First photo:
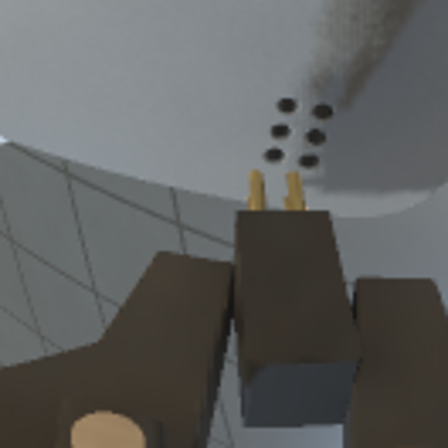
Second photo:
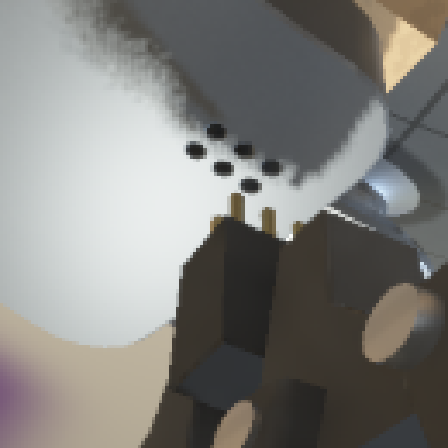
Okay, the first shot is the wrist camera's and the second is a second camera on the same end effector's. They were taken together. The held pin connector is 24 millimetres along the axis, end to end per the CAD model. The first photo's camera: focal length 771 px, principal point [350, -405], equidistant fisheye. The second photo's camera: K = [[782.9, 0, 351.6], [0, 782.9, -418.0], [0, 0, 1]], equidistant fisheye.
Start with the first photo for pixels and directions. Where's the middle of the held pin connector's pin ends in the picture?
[272, 199]

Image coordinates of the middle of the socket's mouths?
[298, 135]

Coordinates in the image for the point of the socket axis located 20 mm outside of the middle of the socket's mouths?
[294, 276]

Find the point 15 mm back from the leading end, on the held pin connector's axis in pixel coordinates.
[287, 313]

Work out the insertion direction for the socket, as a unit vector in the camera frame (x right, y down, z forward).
[-0.04, 0.03, 1.00]

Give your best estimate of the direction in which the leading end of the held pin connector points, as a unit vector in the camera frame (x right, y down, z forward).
[-0.16, -0.01, 0.99]

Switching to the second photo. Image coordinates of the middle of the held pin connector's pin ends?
[258, 223]

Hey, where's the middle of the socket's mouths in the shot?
[233, 159]

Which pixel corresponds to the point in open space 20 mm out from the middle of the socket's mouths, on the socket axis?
[207, 292]

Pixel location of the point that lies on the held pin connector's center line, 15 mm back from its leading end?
[261, 319]

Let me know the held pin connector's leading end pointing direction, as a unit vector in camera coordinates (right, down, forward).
[-0.12, 0.18, 0.98]

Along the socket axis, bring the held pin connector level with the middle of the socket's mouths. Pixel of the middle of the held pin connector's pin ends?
[262, 191]

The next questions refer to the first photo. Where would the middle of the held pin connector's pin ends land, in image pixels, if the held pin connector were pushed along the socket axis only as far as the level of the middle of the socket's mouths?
[274, 166]

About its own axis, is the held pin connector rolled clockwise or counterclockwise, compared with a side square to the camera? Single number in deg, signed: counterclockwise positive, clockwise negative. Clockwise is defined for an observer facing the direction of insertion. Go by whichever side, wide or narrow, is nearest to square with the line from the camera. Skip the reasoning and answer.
-8

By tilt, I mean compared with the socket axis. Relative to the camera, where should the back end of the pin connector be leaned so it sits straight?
Toward the camera

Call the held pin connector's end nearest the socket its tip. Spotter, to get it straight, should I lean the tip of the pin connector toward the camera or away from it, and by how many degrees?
Away from the camera, 2°

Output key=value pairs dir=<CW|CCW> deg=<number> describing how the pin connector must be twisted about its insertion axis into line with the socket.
dir=CW deg=7

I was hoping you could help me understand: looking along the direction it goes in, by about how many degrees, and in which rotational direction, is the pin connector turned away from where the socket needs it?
7° counterclockwise

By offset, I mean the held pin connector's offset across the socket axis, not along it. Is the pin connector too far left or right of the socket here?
left

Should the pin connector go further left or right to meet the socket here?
right

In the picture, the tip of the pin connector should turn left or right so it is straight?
right

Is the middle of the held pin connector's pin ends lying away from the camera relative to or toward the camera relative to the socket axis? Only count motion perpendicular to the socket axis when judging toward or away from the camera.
Away

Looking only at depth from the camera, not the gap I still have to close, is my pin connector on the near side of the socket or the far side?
It's on the far side.

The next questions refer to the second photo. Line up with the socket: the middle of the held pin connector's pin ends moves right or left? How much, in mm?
Left, 3.4 mm
